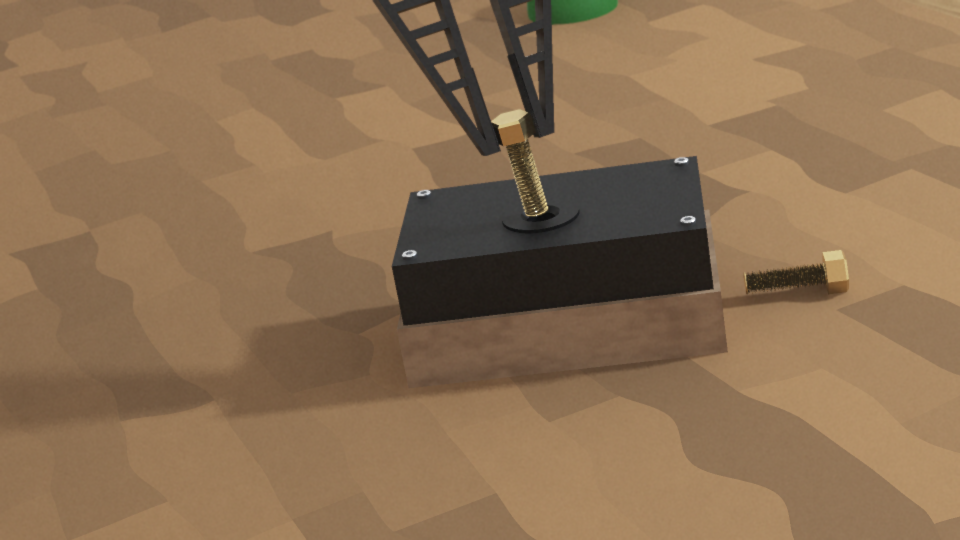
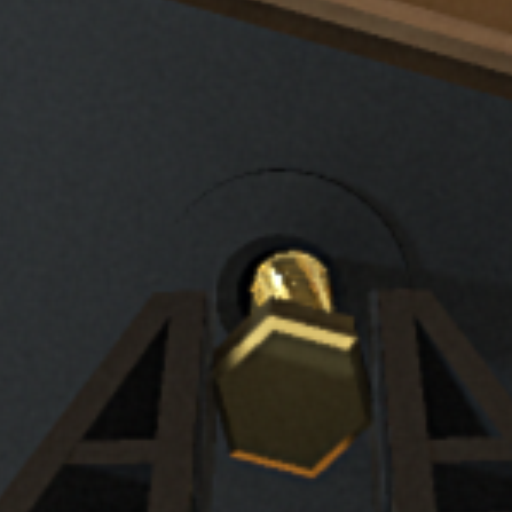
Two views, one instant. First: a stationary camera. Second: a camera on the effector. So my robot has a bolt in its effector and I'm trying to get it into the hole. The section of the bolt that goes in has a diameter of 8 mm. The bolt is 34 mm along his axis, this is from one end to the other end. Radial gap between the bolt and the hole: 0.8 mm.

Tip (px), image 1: [537, 212]
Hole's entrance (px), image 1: [540, 213]
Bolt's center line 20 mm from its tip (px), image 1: [520, 157]
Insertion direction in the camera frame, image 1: [0.16, 0.90, 0.41]
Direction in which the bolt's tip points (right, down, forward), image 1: [0.27, 0.88, 0.39]
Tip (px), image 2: [292, 289]
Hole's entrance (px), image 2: [281, 299]
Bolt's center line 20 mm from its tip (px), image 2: [292, 349]
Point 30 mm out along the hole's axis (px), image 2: [240, 380]
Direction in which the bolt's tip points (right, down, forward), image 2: [0.00, -0.25, 0.97]
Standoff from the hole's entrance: 1 mm
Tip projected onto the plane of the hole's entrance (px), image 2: [294, 286]
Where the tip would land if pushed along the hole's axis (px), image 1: [537, 215]
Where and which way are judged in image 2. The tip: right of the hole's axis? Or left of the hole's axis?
Right
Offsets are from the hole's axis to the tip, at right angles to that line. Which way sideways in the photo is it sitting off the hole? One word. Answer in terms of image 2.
right
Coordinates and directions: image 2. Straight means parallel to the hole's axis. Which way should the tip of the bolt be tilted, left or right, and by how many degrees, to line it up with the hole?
Right, 6 degrees
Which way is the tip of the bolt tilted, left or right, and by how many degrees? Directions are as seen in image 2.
Left, 6 degrees
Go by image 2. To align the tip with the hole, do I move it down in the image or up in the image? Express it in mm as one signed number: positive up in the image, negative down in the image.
-1
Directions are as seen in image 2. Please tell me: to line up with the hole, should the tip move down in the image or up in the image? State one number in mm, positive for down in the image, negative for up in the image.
1
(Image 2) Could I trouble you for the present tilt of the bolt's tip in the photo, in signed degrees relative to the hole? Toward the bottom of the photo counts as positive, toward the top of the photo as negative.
-2°
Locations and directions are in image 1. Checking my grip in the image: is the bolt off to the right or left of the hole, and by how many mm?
Left, 1 mm
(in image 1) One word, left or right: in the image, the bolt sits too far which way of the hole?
left
